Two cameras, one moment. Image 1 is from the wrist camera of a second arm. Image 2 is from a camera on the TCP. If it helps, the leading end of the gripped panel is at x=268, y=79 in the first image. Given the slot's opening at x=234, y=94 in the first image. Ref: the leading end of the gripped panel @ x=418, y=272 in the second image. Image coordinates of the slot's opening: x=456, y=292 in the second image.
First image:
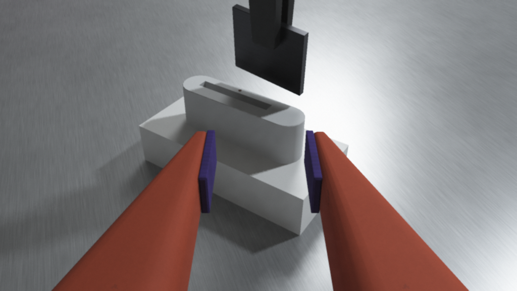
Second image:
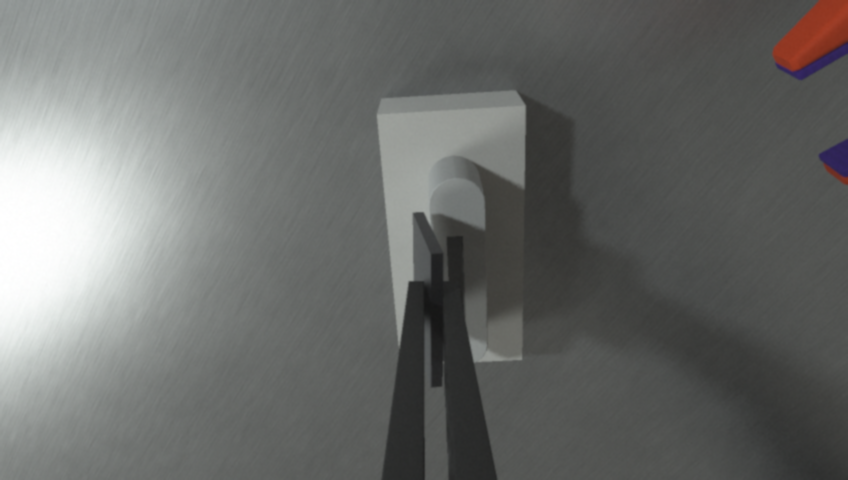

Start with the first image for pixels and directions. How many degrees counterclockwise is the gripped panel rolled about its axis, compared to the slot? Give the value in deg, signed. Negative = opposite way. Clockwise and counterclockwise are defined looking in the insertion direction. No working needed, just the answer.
-3
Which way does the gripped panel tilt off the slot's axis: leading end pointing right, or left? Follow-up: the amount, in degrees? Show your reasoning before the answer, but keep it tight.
Leading end at x=268, y=79
20 mm back along its center line: x=268, y=52
If it were straight, that would be at x=269, y=49
The difference has a component of 0.7 px left
At about 1.71 px/mm, that's 0.7 / 1.71 = 0.4 mm
Its back end leans asin(0.4 / 20) = 1° that way, so its leading end points right
Answer: Right, 1°
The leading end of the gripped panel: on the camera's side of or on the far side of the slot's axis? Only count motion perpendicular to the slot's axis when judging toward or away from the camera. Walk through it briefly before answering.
The first image: leading end at x=268, y=79, slot at x=234, y=94
The second image: leading end at x=418, y=272, slot at x=456, y=292
Let g be the gap along the axis, d the offset away from the first image's camera, and s the offset to the right in the first image
s ≈ 21.0 mm
In the first image it looks 9.2 mm out along the axis: 0.85 g + 0.52 d - 0.02 s = 9.2
In the second image it looks -13.9 mm across the axis (right is positive): -0.85 d - 0.52 s = -13.9
Solving: g = 9.2 mm, d = 3.5 mm
Answer: Far side
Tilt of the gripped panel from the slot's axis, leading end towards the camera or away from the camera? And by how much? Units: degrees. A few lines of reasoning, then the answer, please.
Leading end at x=268, y=79
20 mm back along its center line: x=268, y=52
If it were straight, that would be at x=269, y=49
The difference has a component of 2.6 px towards the camera
At about 0.76 px/mm, that's 2.6 / 0.76 = 3.4 mm
Its back end leans asin(3.4 / 20) = 10° that way, so its leading end points away from the camera
Answer: Away, 10°
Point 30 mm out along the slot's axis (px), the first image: x=233, y=50
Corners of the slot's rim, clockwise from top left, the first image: x=198, y=85, x=205, y=80, x=272, y=105, x=266, y=109
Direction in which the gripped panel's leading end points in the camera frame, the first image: [0.00, 0.68, 0.74]
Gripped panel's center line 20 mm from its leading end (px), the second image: x=426, y=294
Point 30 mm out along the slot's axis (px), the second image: x=461, y=334
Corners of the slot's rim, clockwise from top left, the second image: x=446, y=236, x=462, y=235, x=466, y=343, x=451, y=344
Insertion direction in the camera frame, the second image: [0.00, -0.44, 0.90]
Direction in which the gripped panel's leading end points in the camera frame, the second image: [-0.15, -0.36, 0.92]
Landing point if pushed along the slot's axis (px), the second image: x=418, y=261
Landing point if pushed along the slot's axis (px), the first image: x=268, y=92
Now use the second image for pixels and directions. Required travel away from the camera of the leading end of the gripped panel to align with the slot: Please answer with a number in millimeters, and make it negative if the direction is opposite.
15.2
